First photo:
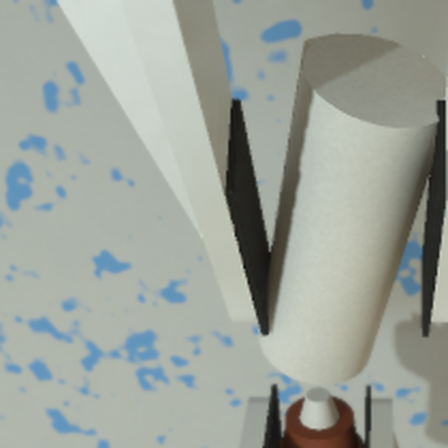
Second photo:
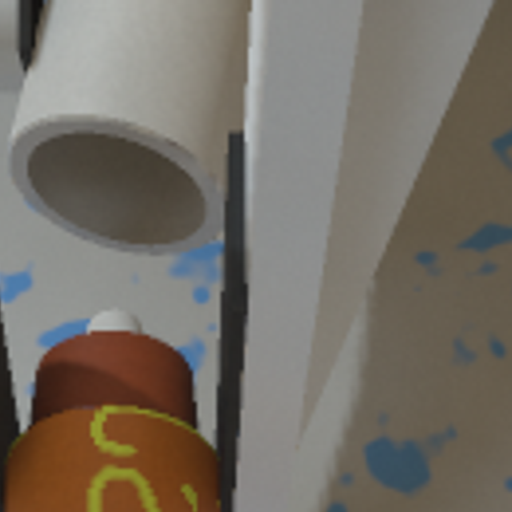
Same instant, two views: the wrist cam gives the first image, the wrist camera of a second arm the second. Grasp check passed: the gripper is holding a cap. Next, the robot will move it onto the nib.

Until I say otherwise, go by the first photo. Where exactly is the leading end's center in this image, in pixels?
(315, 342)

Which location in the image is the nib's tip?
(318, 394)

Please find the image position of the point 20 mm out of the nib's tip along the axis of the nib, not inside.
(313, 303)

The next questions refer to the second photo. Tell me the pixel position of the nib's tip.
(115, 327)

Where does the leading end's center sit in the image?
(117, 191)

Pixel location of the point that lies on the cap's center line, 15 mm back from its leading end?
(155, 34)

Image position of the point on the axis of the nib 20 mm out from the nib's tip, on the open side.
(117, 135)

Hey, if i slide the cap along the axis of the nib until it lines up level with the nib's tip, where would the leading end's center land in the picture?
(115, 317)

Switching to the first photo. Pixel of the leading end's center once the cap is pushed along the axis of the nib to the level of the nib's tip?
(318, 399)

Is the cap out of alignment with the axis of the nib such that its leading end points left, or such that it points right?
left

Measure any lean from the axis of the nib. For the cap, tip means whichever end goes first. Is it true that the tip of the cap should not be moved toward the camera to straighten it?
No

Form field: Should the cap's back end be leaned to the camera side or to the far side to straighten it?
The back end should be leaned 11.3° to the far side.

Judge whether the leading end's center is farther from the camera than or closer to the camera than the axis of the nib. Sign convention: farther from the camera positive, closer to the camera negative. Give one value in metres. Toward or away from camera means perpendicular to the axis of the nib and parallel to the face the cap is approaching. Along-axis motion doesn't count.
-0.0013
